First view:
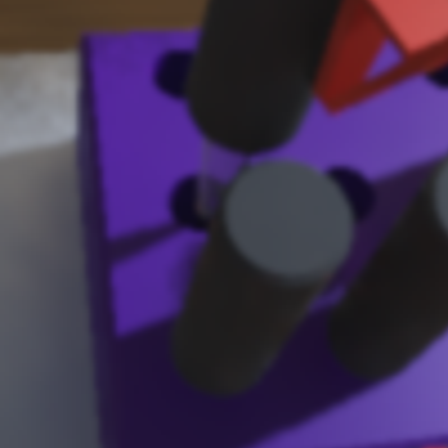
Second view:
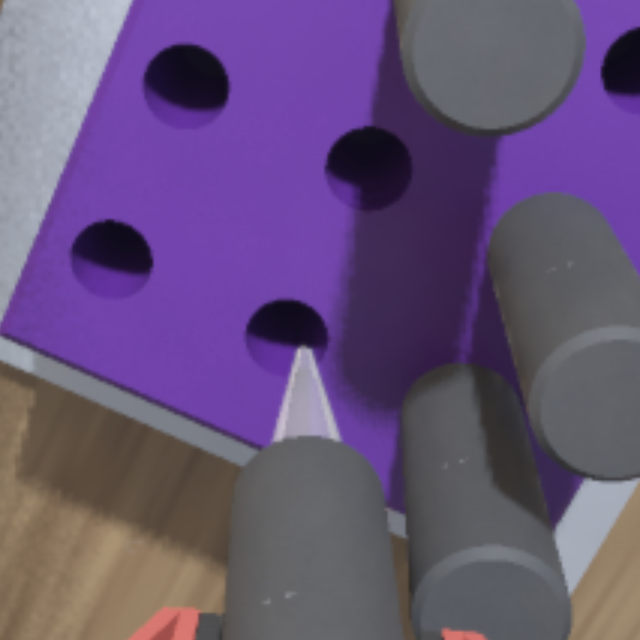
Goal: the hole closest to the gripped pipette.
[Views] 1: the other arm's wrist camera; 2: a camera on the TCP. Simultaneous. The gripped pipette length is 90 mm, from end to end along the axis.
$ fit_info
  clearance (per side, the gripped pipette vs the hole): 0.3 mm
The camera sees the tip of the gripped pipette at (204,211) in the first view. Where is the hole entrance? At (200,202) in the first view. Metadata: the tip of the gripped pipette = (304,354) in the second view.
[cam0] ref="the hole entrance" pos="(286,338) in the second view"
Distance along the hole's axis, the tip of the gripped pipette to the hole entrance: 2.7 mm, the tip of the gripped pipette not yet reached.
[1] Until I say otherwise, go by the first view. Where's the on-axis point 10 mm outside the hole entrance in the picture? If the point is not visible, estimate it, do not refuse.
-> (208,176)

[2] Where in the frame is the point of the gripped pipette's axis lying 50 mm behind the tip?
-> (259,63)

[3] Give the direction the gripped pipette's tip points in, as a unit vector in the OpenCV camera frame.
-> [-0.04, 0.40, 0.92]

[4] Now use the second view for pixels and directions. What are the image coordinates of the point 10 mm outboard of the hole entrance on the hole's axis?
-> (282,365)

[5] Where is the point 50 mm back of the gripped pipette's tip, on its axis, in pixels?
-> (309,552)

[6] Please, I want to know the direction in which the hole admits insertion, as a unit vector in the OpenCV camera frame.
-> [0.10, -0.29, 0.95]

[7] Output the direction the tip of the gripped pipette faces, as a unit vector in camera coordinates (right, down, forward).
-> [0.04, -0.32, 0.94]

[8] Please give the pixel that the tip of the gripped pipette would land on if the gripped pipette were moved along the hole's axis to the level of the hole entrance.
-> (305,346)

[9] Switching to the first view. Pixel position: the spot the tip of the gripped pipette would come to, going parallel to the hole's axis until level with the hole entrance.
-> (201,217)

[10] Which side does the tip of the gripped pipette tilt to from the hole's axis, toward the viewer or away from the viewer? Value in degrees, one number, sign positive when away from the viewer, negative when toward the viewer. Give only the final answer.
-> 3.4

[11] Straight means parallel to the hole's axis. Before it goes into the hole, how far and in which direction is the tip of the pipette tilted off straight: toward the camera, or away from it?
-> 3.4° away from the camera

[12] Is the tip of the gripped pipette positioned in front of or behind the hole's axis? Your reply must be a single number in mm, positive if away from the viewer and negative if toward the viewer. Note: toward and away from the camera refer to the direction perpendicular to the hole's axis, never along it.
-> -3

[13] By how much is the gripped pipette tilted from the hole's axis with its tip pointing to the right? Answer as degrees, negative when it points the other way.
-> -1.1
